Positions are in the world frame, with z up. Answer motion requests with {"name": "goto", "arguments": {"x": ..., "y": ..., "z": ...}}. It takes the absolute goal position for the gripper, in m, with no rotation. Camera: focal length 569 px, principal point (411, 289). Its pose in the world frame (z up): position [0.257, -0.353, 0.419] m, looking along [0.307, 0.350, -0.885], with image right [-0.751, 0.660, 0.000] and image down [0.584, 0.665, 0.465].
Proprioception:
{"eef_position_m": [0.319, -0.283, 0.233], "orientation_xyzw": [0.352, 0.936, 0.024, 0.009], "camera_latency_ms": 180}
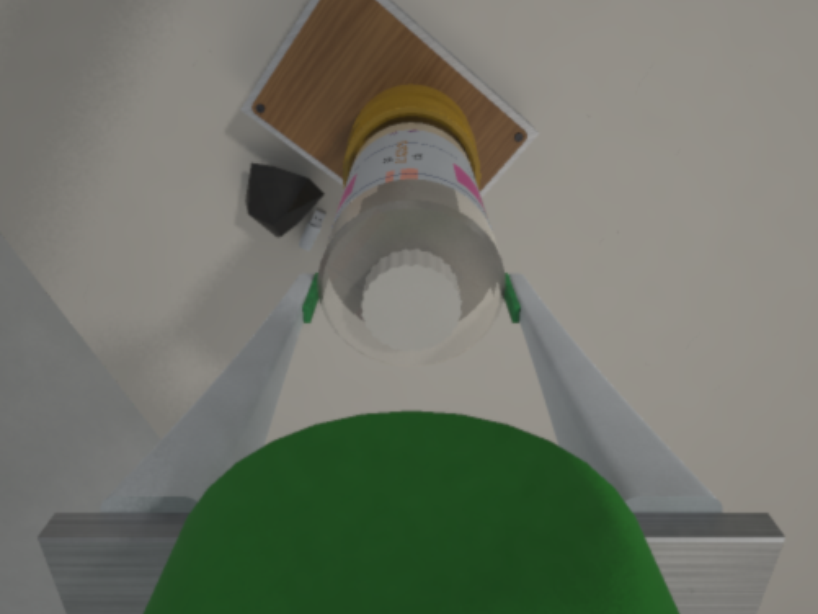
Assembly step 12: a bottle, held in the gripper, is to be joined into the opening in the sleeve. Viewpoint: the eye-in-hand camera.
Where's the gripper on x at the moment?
0.319 m

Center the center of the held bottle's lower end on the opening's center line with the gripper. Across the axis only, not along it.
{"name": "goto", "arguments": {"x": 0.319, "y": -0.283, "z": 0.233}}
